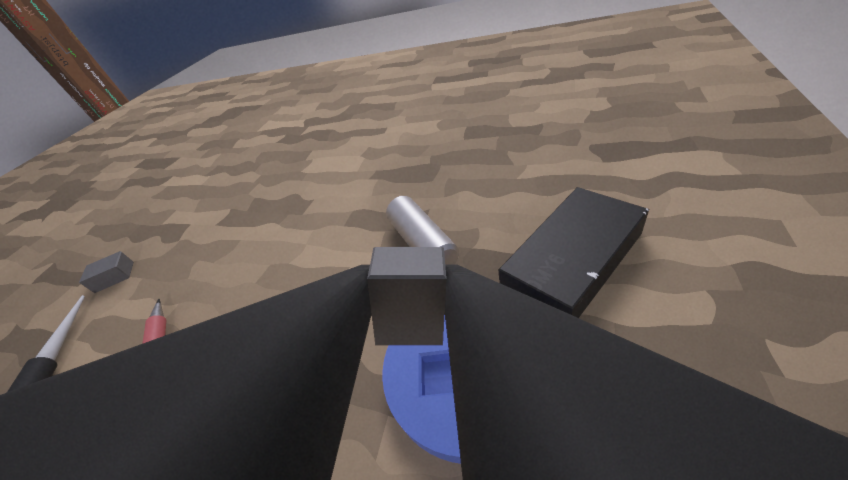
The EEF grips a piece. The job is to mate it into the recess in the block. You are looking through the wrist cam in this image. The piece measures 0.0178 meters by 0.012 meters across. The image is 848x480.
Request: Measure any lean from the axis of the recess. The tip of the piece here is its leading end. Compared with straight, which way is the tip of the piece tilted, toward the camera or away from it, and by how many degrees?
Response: Toward the camera, 5°
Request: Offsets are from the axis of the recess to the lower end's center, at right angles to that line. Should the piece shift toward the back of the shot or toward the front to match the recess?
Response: Toward the back
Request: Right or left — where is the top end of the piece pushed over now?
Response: It is pushed over to the right.
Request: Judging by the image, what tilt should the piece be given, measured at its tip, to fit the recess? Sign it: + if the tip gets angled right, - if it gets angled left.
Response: 15°
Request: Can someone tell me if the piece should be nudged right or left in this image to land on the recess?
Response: It should be nudged right.
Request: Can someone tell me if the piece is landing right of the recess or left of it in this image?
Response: It's landing left of it.
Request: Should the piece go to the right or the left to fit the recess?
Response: It should go to the right.
